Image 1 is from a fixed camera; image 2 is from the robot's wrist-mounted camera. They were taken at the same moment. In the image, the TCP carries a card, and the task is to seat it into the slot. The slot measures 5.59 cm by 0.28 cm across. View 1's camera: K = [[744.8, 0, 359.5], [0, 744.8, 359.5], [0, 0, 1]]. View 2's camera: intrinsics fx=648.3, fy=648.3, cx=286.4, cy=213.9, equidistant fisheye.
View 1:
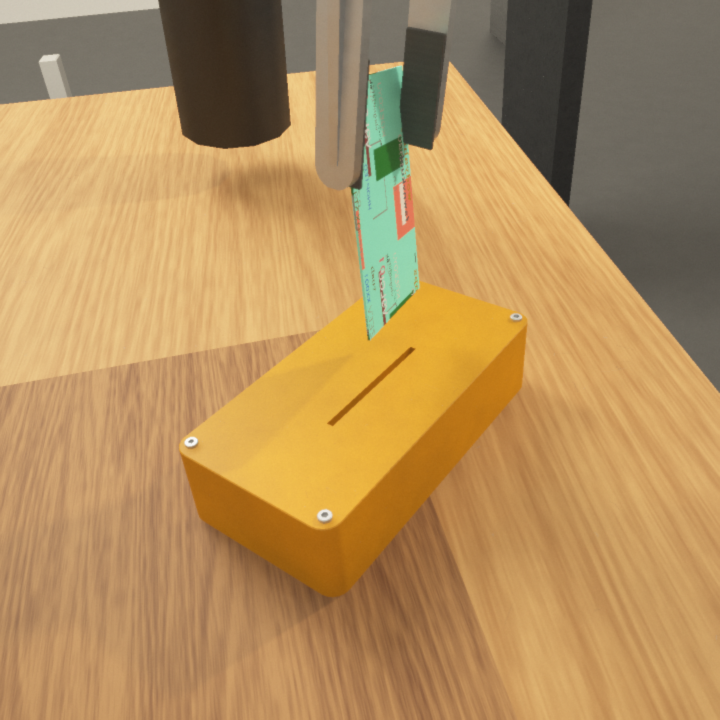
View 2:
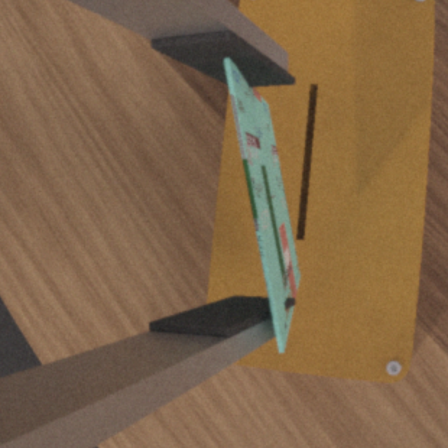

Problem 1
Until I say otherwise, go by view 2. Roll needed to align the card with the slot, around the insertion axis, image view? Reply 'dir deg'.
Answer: cw 15
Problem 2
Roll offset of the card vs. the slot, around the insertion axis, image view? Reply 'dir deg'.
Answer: ccw 15
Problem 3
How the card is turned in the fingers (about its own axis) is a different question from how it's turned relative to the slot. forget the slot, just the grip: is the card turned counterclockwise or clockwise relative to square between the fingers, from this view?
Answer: counterclockwise
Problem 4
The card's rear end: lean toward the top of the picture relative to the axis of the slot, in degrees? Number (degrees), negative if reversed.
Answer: -10
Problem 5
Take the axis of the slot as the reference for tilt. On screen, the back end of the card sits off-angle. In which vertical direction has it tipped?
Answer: Down
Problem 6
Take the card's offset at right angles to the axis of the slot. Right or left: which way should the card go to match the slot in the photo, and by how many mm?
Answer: Right, 3 mm
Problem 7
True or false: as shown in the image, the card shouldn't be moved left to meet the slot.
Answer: True
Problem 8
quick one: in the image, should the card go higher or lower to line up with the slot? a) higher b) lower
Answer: a
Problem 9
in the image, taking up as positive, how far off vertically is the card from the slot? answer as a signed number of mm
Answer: -14 mm
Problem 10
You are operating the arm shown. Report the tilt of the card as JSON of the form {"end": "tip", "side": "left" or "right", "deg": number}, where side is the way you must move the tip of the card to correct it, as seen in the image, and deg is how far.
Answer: {"end": "tip", "side": "right", "deg": 9}
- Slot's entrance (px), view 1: (373, 384)
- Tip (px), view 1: (395, 312)
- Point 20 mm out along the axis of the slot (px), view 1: (371, 343)
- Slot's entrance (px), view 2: (307, 160)
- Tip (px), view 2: (283, 190)
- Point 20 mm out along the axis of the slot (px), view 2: (296, 149)
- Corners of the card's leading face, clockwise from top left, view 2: (266, 109), (269, 109), (299, 271), (296, 272)
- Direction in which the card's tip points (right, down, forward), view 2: [0.05, -0.07, 1.00]
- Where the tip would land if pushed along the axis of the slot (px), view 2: (299, 200)
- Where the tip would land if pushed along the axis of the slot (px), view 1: (397, 366)
